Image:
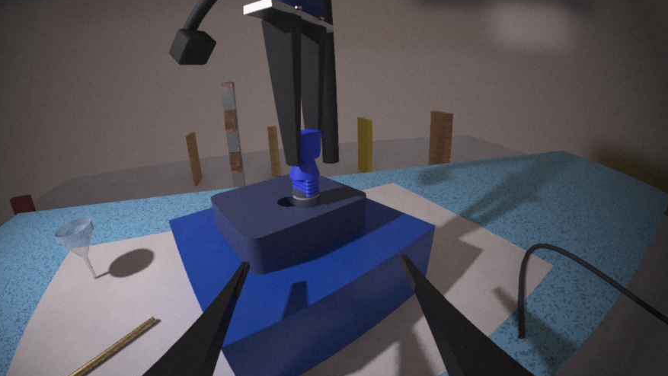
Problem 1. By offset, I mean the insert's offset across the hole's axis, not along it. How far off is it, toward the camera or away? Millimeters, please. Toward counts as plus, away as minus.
+5.7 mm
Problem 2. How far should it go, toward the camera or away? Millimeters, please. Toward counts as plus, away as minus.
-5.7 mm
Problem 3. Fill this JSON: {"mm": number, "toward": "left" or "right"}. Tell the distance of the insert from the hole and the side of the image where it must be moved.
{"mm": 12.5, "toward": "left"}
